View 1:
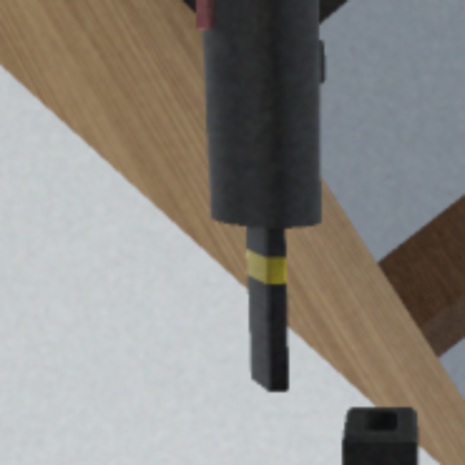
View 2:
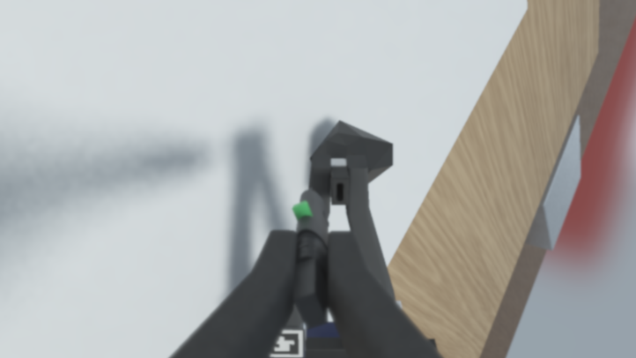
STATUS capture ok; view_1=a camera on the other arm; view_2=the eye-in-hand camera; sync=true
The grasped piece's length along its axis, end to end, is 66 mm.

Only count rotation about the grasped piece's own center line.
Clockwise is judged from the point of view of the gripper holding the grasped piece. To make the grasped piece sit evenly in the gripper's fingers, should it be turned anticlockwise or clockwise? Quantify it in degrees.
21° clockwise

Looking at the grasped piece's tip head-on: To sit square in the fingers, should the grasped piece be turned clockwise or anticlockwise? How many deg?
21° anticlockwise
